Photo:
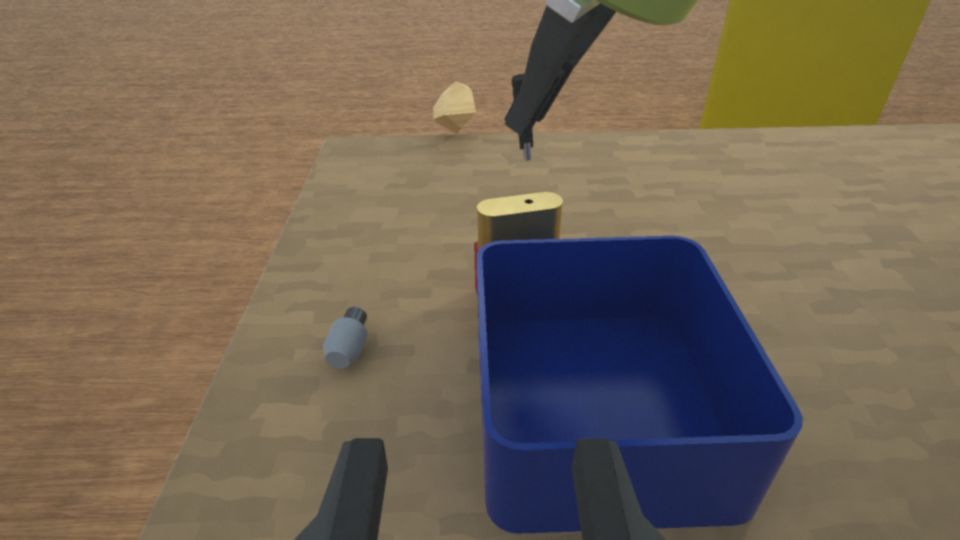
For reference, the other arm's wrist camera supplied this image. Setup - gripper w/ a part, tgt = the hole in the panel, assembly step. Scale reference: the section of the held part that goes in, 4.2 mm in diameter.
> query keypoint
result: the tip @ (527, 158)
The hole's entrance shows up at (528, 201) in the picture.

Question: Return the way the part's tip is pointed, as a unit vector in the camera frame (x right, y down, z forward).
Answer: [0.12, 0.78, 0.61]

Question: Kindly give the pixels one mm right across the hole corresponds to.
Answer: 1.9

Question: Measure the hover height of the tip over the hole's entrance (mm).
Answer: 24.6

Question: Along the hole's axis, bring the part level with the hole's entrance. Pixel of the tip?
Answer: (525, 202)

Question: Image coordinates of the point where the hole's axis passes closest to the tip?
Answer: (530, 158)

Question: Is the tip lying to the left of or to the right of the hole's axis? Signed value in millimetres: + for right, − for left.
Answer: -1.5

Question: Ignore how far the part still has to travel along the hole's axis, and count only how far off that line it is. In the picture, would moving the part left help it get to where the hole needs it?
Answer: No

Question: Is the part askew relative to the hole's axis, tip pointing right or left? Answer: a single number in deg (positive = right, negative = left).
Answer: 6.2

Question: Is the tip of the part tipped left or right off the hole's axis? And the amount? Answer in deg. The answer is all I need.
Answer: 6.2° right

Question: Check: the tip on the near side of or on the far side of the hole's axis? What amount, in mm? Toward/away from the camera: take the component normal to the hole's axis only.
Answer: 0.9 mm to the near side
